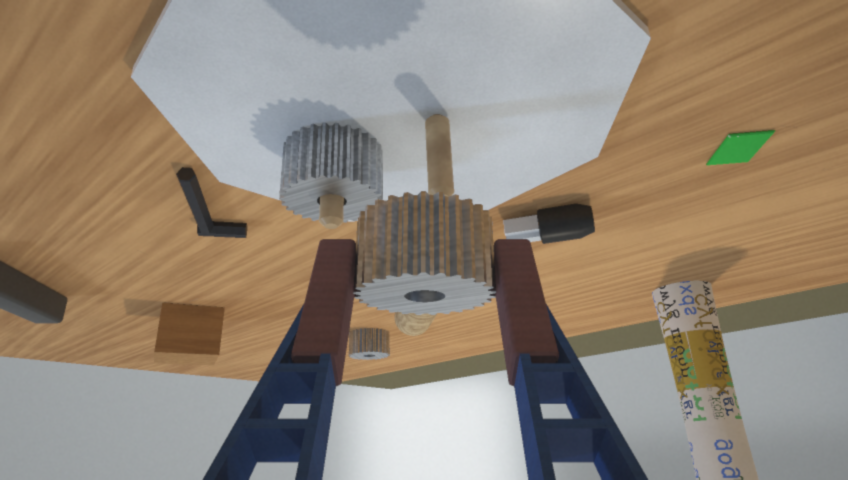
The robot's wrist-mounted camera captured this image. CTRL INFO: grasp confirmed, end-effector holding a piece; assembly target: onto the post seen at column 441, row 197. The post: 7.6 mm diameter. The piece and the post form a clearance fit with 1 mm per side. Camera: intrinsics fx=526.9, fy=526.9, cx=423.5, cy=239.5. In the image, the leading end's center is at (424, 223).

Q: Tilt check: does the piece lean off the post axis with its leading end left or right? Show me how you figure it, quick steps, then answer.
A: Leading end at (424, 223)
10 mm back along its center line: (424, 260)
If it were straight, that would be at (426, 260)
The difference has a component of 1.6 px left
At about 4.16 px/mm, that's 1.6 / 4.16 = 0.4 mm
Its back end leans asin(0.4 / 10) = 2° that way, so its leading end points right
Answer: right
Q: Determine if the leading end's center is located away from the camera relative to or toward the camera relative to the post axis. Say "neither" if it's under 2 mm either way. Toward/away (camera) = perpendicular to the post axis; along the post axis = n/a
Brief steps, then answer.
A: Leading end at (424, 223), post at (441, 197)
Gap along the axis ≈ 15.9 mm
Pushed straight on, it lands at (422, 167)
Its miss has a component of 30.9 px toward the camera
Scale that way ≈ 1.8 px/mm
Offset = 30.9 / 1.8 = 17.2 mm
Answer: toward
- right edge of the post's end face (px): (448, 197)
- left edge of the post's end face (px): (434, 197)
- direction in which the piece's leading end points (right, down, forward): [0.00, -0.92, 0.39]
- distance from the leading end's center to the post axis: 17.8 mm
